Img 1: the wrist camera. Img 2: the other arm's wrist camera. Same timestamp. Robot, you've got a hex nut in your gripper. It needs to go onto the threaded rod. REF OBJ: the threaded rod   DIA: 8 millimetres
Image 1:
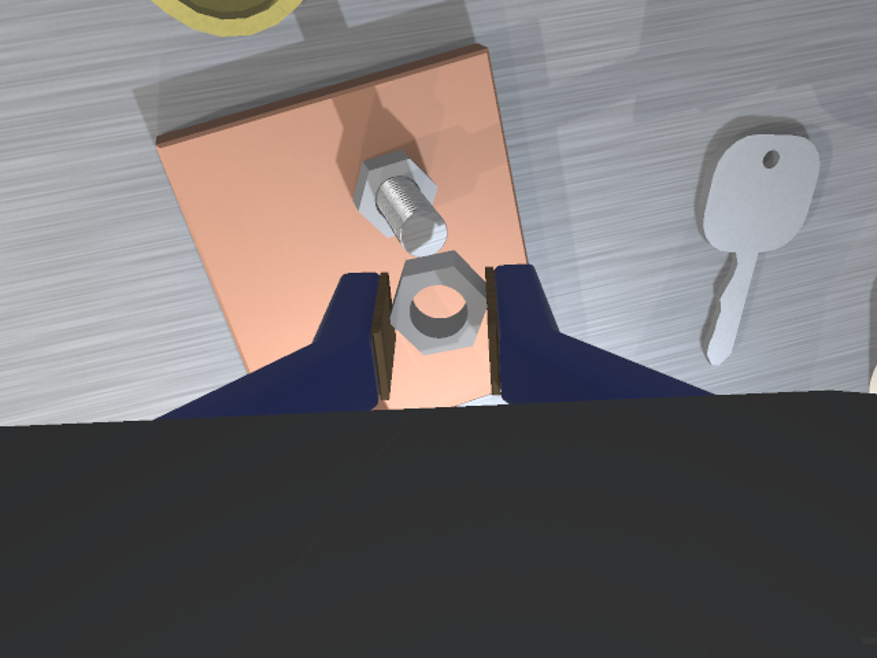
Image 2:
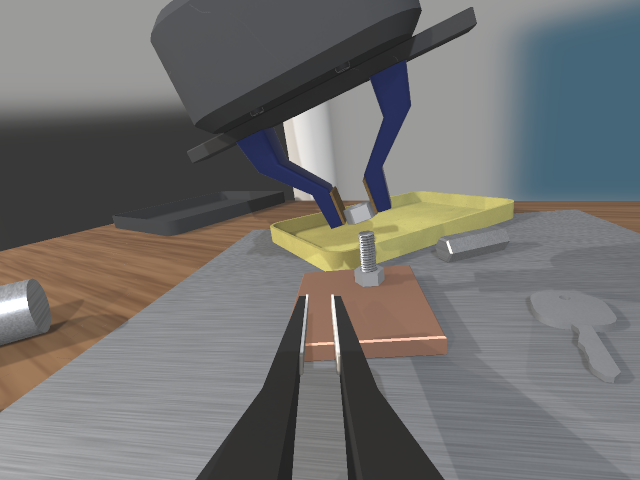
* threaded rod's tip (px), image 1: (424, 235)
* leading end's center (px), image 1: (439, 293)
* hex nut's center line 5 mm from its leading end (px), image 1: (438, 306)
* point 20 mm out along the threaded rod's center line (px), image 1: (459, 284)
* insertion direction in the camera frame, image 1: [-0.25, -0.43, 0.86]
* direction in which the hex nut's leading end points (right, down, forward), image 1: [0.03, -0.44, 0.90]
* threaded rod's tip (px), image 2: (366, 232)
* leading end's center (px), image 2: (363, 219)
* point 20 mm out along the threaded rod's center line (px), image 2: (363, 191)
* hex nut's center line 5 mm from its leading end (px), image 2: (359, 209)
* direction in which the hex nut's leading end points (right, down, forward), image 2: [0.37, 0.91, 0.17]
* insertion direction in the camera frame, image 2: [0.11, 0.95, 0.28]
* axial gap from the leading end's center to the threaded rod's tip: 8.4 mm
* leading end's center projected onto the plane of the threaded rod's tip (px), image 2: (364, 236)
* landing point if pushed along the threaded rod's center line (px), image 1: (426, 272)
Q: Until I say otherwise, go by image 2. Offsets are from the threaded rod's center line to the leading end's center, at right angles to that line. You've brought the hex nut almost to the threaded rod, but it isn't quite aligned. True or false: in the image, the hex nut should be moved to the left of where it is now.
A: False
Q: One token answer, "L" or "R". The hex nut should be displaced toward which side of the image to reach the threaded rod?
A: R
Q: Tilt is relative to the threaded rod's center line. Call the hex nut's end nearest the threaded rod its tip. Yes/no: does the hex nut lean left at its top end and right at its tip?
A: yes
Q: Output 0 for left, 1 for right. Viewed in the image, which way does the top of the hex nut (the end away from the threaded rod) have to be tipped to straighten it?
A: 1
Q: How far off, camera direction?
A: 6.3 mm too close to the camera.
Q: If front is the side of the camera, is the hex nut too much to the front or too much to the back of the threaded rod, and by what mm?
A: Too much to the front, 6.3 mm.
